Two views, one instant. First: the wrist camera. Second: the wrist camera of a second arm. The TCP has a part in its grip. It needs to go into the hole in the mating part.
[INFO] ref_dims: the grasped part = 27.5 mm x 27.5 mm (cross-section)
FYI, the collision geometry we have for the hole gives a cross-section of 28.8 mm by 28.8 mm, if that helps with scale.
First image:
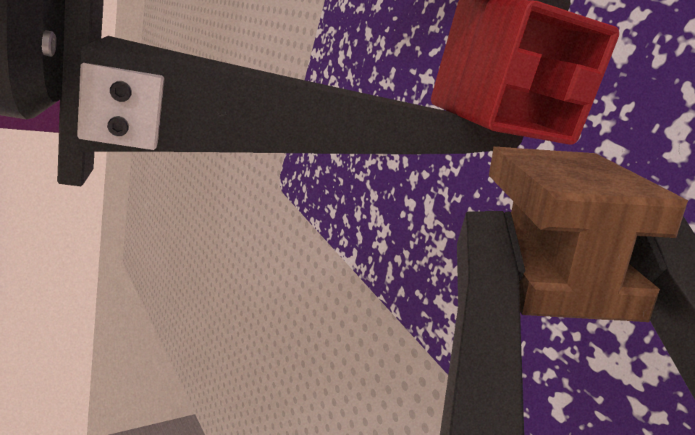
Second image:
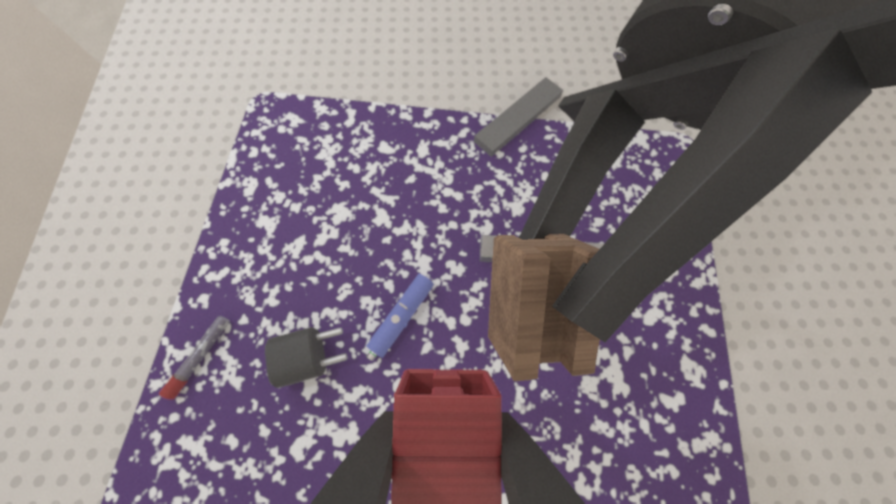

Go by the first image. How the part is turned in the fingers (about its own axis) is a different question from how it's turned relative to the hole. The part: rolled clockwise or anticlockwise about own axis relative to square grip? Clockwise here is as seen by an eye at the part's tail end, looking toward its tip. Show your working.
Across its tip, its midline runs from (524, 239) to (542, 153)
Square in the fingers, that would run from (528, 239) to (538, 153)
So it's rolled about 5° clockwise
Answer: clockwise
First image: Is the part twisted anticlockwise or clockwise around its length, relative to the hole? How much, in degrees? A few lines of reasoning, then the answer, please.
Across its tip, its midline runs from (524, 239) to (542, 153)
Matched to the hole, that would run from (517, 238) to (549, 154)
So it's rolled about 9° anticlockwise
Answer: anticlockwise, 9°
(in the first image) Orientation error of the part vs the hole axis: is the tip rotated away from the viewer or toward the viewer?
away
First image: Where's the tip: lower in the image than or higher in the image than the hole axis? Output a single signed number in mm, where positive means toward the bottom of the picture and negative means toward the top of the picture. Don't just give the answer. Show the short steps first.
Tip at (533, 197), hole at (555, 79)
Gap along the axis ≈ 9.0 mm
Pushed straight in, it lands at (513, 186)
Its miss has a component of 115.6 px toward the bottom of the picture
Scale that way ≈ 3.7 px/mm
Offset = 115.6 / 3.7 = 31.2 mm
Answer: +31.2
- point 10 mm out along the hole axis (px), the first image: (582, 85)
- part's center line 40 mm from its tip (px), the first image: (600, 259)
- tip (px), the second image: (536, 356)
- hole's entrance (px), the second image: (447, 380)
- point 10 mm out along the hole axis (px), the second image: (447, 351)
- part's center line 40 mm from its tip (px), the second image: (547, 246)
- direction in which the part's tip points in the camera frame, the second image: [-0.02, 0.97, 0.26]
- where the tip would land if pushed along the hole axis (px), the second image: (536, 382)
